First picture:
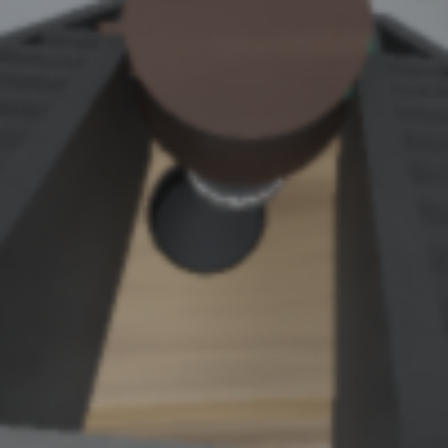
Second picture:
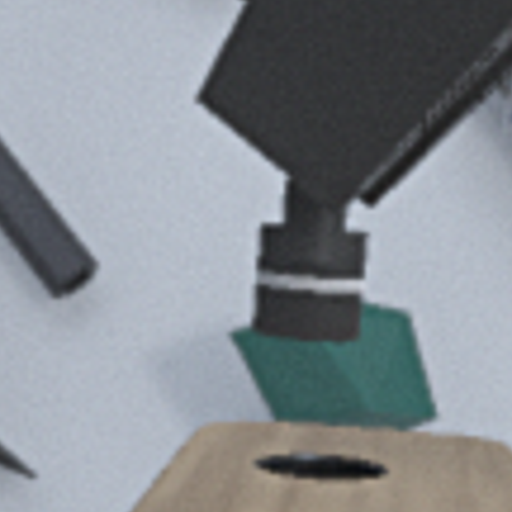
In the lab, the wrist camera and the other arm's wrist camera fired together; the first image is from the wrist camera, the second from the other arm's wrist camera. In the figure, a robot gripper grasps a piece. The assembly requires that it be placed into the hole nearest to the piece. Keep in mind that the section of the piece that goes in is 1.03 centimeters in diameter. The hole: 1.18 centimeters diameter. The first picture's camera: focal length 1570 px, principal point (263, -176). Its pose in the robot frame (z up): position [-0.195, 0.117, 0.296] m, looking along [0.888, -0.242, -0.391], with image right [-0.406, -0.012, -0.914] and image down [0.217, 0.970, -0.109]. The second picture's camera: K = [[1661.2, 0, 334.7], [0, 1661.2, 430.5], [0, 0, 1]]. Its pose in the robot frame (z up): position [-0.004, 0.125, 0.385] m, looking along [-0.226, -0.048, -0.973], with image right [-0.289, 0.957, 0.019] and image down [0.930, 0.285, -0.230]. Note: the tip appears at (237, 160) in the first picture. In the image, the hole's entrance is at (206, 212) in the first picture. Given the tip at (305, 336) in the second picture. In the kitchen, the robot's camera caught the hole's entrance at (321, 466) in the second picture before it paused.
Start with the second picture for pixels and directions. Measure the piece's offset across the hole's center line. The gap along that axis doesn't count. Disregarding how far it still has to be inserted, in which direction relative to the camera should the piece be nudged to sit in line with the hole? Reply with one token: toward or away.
toward

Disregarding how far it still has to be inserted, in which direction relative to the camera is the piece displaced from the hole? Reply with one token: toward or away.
away
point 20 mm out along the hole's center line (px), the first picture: (201, 165)
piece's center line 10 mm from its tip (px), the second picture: (314, 230)
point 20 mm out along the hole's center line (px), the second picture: (333, 253)
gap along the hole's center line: 11.8 mm
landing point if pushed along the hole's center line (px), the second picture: (298, 458)
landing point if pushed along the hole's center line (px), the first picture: (238, 188)

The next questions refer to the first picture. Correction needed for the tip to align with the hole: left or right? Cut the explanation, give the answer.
left

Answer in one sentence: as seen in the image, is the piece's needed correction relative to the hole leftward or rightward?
Its needed correction is leftward.
